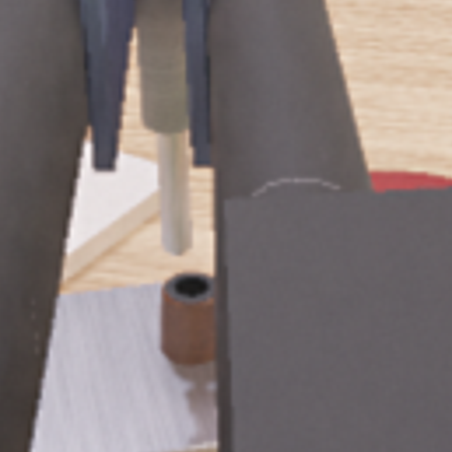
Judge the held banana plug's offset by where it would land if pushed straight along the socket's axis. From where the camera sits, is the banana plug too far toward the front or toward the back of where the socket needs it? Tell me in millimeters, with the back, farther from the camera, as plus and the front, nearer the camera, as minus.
-2.2 mm

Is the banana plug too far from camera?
No

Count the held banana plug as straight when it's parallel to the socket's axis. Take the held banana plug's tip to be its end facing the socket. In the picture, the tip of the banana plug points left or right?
right

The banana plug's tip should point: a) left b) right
a

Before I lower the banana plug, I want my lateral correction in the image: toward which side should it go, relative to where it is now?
The right.
